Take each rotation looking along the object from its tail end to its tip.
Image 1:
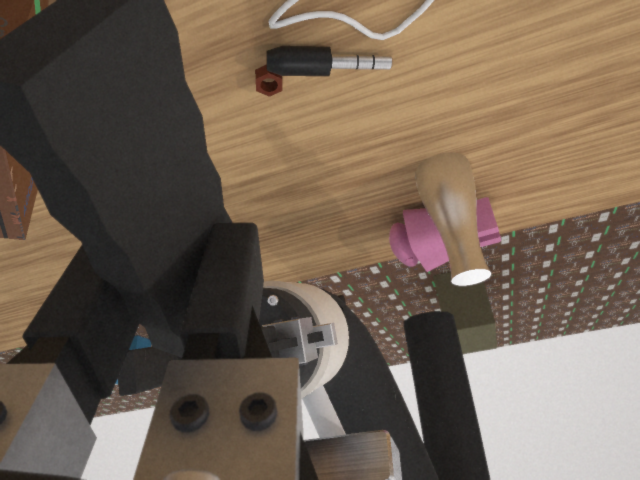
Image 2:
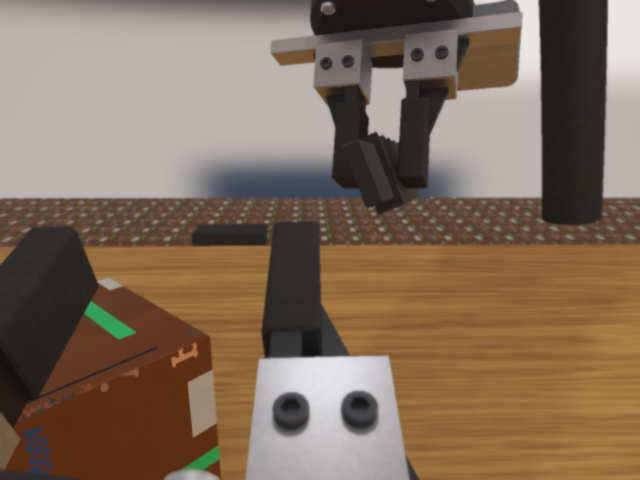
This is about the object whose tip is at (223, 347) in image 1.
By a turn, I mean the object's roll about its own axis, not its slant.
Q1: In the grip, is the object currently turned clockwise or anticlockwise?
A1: clockwise

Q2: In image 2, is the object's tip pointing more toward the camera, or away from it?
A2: toward

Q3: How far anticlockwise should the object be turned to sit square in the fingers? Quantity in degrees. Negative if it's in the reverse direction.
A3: +21
